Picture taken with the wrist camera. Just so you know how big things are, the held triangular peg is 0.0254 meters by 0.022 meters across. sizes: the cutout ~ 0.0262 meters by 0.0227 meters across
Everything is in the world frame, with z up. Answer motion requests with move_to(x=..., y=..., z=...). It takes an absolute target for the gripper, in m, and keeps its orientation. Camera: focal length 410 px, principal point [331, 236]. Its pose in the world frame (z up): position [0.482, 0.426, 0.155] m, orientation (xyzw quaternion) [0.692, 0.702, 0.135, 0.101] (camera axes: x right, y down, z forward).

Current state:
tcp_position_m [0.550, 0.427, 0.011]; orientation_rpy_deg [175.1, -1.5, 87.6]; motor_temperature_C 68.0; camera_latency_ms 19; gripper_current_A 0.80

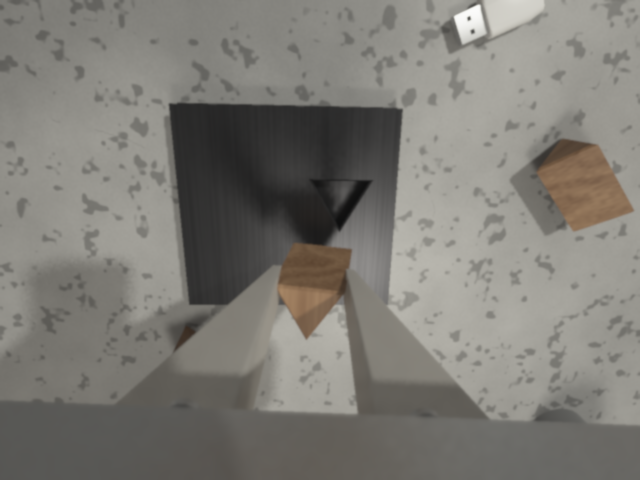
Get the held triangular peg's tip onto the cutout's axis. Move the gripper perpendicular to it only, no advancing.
move_to(x=0.525, y=0.435, z=0.011)
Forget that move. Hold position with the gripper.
move_to(x=0.550, y=0.427, z=0.011)
